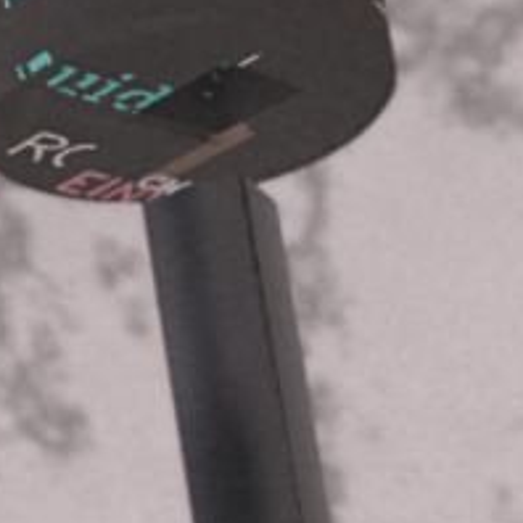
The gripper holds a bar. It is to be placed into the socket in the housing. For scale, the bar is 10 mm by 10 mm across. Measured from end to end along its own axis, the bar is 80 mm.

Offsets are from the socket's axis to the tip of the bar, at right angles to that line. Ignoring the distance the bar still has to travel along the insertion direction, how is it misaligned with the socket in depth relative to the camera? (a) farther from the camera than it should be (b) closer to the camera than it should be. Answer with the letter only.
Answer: b
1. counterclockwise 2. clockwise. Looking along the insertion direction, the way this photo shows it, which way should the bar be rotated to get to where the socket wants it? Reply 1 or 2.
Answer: 1
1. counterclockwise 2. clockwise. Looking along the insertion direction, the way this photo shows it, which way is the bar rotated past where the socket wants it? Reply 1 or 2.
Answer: 2
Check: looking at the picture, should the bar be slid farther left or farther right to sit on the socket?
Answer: Farther right
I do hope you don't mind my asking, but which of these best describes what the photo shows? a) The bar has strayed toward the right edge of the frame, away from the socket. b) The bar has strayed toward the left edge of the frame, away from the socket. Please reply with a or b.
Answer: b
